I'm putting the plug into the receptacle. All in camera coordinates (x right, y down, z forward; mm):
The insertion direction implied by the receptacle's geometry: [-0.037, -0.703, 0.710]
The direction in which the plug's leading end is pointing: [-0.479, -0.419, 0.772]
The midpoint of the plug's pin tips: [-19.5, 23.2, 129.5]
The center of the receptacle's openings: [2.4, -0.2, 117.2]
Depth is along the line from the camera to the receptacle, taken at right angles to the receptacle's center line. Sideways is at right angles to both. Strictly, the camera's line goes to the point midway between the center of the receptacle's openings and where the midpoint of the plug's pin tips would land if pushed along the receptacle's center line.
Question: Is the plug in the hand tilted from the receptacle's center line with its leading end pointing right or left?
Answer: Left
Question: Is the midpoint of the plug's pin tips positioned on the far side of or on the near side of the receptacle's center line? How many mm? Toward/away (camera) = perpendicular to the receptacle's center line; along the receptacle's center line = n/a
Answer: 26.6 mm to the far side
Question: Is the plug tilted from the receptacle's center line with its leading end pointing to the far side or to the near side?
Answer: Far side
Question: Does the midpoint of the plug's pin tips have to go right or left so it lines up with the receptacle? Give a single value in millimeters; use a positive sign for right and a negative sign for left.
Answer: 20.6
